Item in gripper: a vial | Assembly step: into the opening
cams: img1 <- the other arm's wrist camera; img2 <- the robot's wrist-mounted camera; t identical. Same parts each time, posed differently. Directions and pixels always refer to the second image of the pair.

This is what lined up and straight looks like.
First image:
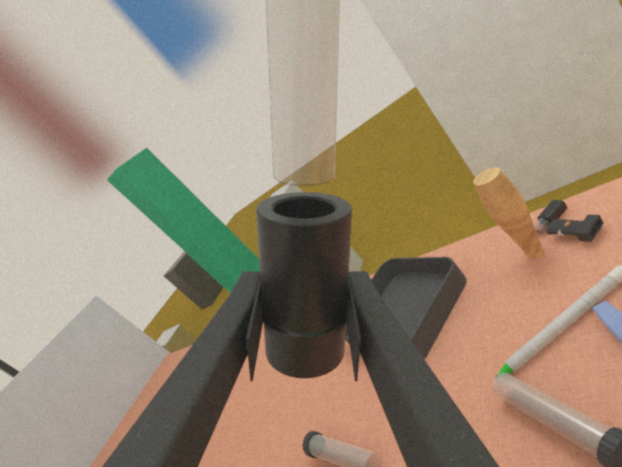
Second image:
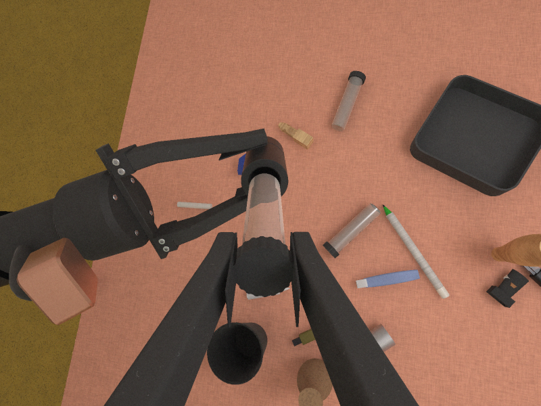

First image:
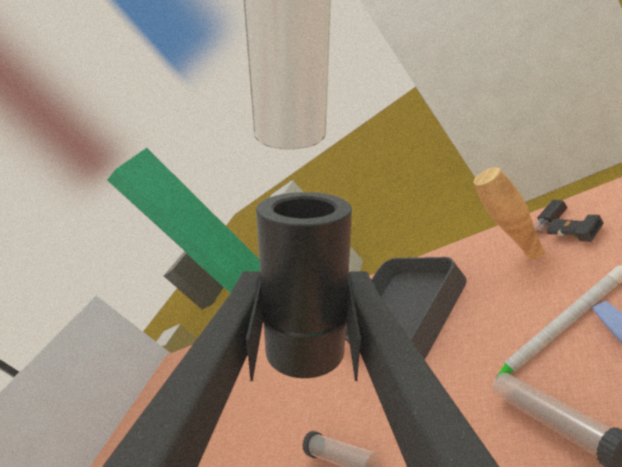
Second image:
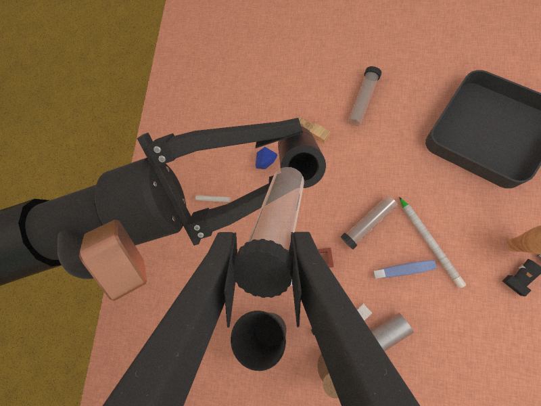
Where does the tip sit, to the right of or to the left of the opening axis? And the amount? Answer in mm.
12 mm left
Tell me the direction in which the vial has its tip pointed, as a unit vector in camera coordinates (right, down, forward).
[0.18, -0.51, 0.84]
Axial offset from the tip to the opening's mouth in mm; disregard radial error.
25 mm

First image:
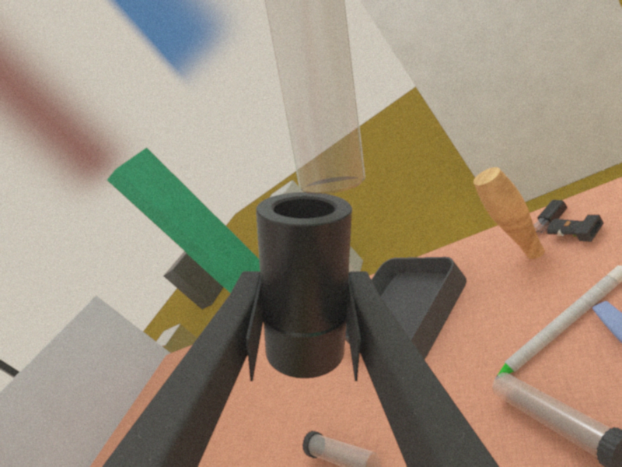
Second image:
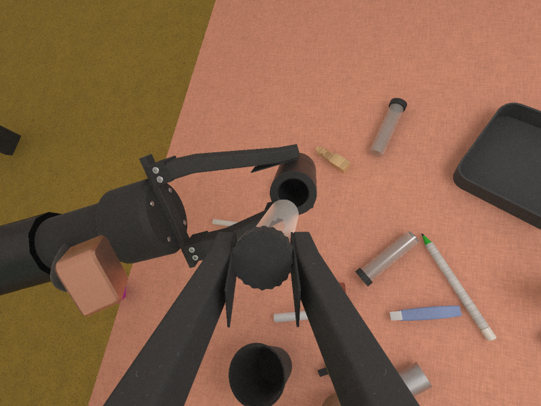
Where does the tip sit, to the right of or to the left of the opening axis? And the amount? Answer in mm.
4 mm left
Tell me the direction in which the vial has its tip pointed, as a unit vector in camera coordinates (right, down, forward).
[0.15, -0.20, 0.97]
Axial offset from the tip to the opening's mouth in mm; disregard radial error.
10 mm

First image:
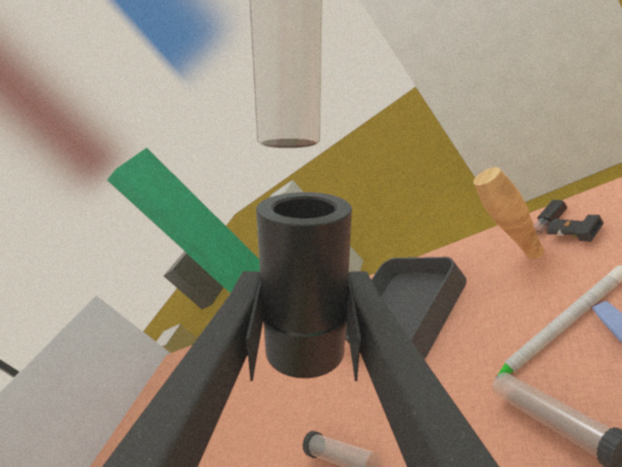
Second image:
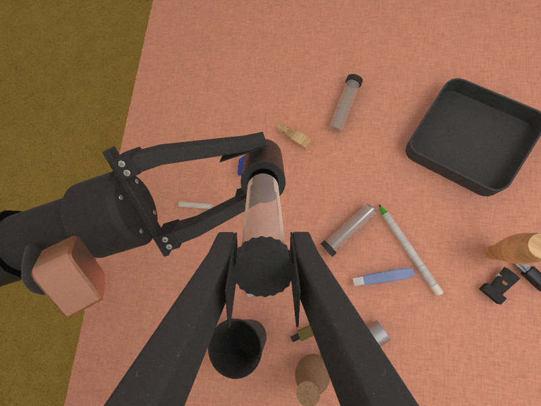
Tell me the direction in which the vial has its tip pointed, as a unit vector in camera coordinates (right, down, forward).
[-0.02, -0.45, 0.89]
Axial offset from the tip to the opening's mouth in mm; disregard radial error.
21 mm

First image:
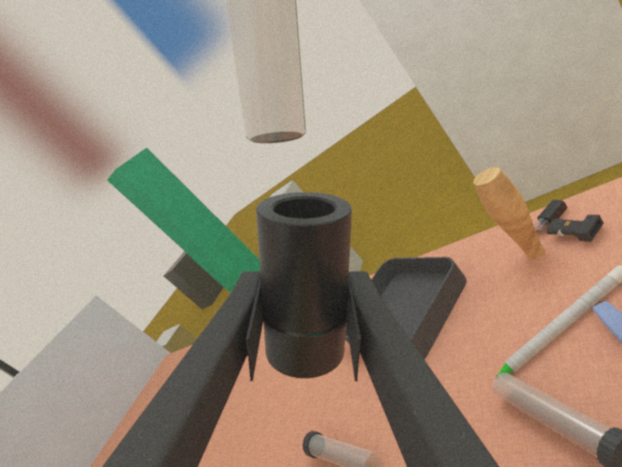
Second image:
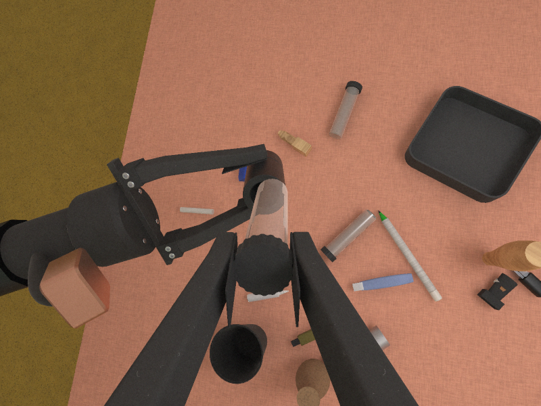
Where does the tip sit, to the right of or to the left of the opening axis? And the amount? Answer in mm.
5 mm right
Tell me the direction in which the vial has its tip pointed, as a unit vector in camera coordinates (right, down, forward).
[0.05, -0.40, 0.91]
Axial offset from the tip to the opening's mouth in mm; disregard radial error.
22 mm
